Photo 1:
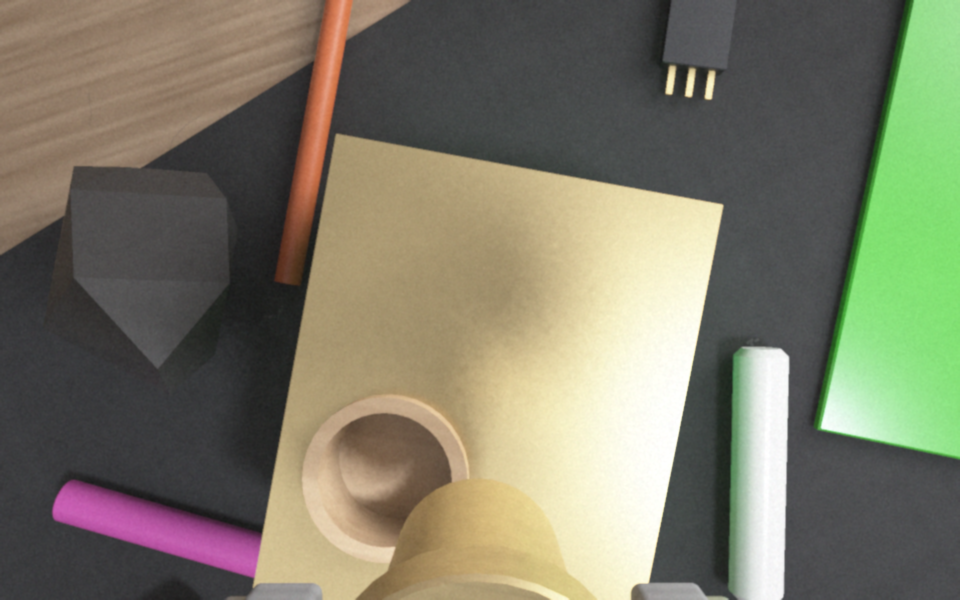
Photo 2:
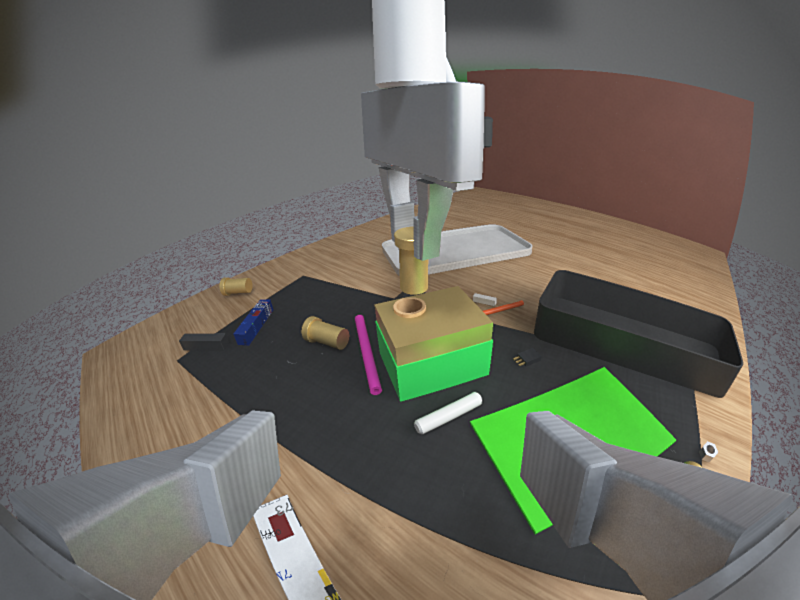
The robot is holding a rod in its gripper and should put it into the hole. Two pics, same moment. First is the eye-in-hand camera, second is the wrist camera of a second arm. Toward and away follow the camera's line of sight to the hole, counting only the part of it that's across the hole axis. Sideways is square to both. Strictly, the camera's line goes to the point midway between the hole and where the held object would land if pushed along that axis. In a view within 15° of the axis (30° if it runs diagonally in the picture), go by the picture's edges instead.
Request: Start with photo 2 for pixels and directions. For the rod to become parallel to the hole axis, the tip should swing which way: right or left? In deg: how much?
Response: Right, 2°
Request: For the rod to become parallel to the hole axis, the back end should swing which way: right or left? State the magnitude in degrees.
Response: Left, 2°
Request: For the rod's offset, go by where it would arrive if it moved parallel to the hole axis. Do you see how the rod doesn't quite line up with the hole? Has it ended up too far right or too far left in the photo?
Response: It's ended up too far right.
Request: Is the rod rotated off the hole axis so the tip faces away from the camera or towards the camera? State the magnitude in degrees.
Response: Away, 2°
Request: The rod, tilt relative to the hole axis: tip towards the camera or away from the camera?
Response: Away
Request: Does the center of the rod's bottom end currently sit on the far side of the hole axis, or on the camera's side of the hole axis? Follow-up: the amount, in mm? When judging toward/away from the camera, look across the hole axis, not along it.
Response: Camera's side, 18.3 mm
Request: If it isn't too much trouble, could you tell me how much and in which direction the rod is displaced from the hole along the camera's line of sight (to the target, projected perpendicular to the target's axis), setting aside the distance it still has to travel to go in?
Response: 18.3 mm toward the camera
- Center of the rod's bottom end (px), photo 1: (477, 560)
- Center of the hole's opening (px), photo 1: (384, 480)
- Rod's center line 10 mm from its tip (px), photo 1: (477, 585)
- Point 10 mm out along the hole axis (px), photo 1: (374, 494)
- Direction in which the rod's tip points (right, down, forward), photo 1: [0.00, 0.00, 1.00]
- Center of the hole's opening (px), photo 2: (409, 305)
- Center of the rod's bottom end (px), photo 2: (414, 287)
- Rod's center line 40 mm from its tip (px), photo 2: (413, 244)
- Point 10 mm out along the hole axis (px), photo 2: (408, 296)
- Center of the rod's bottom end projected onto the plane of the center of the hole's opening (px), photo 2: (415, 316)
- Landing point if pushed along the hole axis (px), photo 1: (485, 503)
